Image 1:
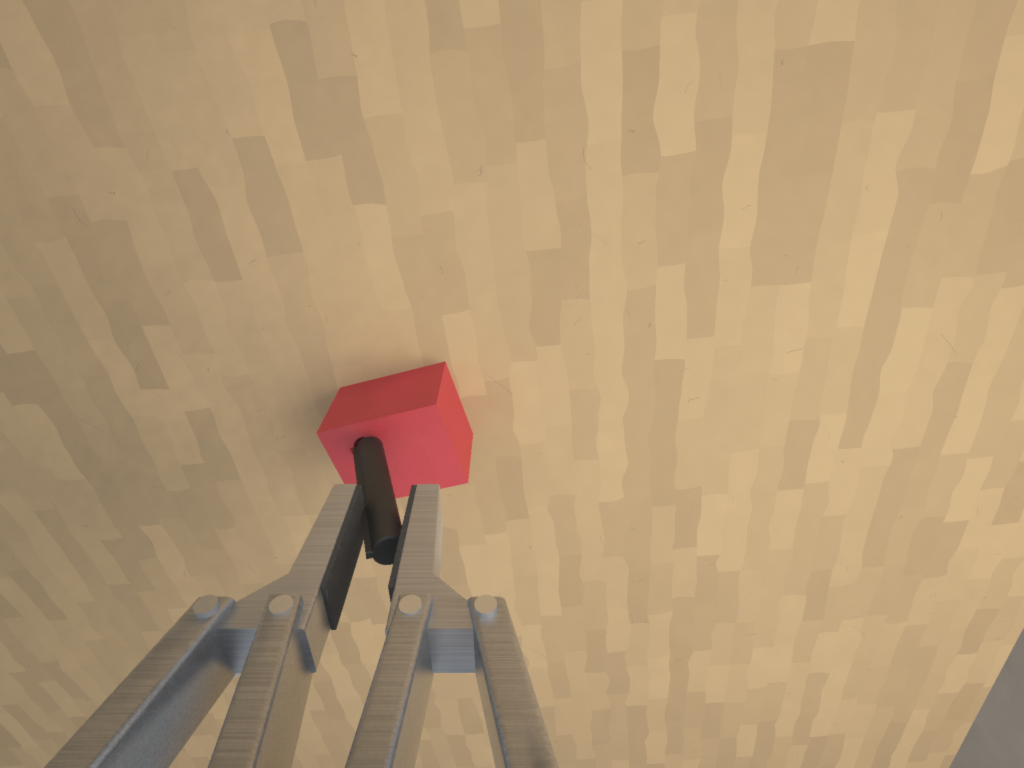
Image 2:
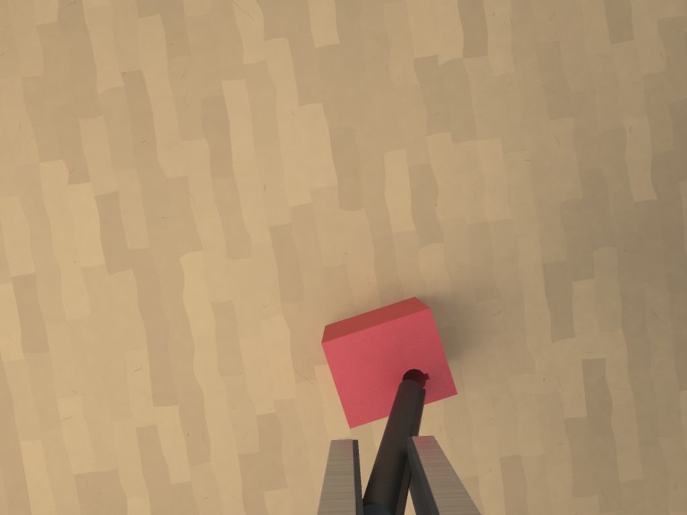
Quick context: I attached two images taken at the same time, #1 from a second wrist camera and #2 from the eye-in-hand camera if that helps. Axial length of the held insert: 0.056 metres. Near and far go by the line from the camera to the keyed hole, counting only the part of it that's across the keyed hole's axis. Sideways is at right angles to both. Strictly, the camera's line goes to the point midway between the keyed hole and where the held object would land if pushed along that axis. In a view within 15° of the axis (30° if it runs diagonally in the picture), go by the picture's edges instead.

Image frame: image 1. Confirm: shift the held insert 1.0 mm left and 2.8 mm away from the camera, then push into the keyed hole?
Not yet. Tilt the held insert's tail end 13 deg left and 15 deg away from the camera, pivoting on its tip. Twist it 16 deg counterclockwise, as seen from its tail end. Then make that move, and slide it straight in.

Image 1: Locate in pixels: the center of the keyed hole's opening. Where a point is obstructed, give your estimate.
(366, 447)

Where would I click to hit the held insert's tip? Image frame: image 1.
(370, 447)

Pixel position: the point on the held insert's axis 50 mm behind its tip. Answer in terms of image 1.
(386, 537)

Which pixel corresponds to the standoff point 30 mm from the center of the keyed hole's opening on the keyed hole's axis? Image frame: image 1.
(343, 509)

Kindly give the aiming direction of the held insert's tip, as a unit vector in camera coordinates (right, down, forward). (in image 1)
[-0.31, -0.35, 0.88]

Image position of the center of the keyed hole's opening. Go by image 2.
(414, 380)

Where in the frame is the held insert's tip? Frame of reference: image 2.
(410, 389)

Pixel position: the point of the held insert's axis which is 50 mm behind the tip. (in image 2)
(381, 499)

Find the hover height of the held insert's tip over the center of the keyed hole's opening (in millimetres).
2.9 mm

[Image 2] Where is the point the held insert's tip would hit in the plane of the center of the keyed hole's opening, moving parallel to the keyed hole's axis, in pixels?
(408, 386)

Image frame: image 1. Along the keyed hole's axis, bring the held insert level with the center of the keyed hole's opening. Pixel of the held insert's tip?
(371, 442)
